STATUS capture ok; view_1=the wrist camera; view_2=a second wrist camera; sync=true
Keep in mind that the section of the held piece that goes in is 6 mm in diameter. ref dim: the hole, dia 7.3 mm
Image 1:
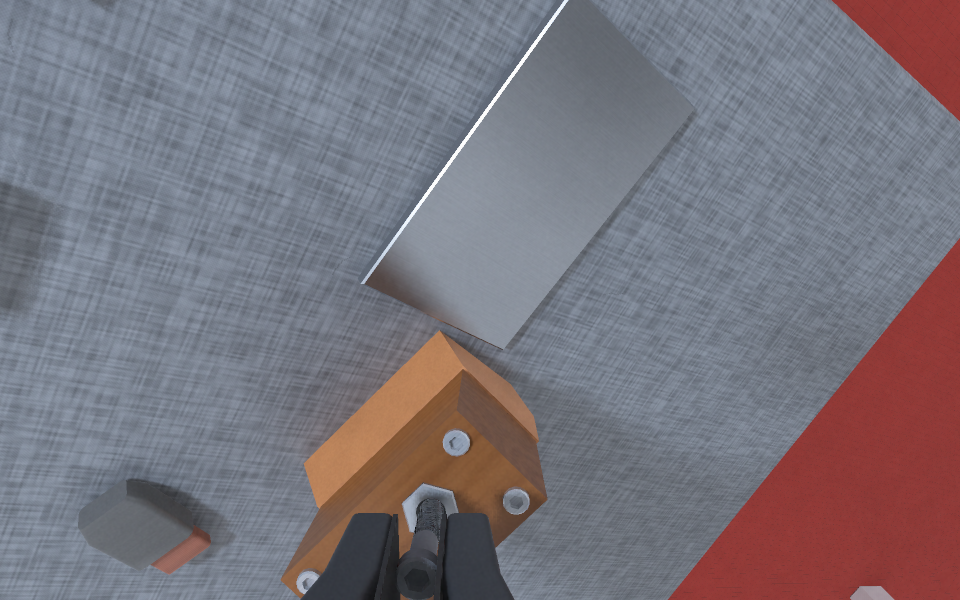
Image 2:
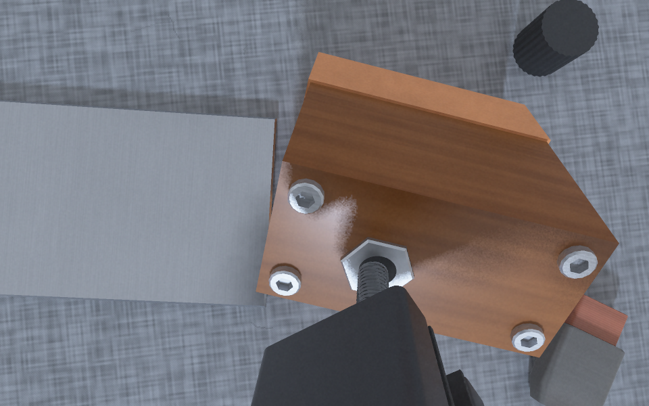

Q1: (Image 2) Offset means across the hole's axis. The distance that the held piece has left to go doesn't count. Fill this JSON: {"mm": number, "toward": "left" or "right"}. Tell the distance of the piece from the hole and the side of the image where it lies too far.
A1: {"mm": 0.8, "toward": "left"}
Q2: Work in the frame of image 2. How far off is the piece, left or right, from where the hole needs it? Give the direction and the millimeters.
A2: 0.8 mm left
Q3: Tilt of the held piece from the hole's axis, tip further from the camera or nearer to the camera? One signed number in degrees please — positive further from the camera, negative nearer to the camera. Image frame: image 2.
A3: -1
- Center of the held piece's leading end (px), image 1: (431, 509)
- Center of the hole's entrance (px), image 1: (430, 512)
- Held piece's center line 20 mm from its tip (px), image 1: (424, 547)
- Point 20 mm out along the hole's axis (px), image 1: (423, 551)
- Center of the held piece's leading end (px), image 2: (373, 272)
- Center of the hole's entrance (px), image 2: (377, 271)
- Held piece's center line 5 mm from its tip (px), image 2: (372, 289)
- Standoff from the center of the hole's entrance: 0.2 mm
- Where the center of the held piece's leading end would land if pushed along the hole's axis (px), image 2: (373, 271)
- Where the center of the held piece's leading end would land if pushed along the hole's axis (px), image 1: (431, 509)
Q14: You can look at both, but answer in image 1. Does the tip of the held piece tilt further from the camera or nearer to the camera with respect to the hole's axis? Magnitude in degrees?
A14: Further, 1°
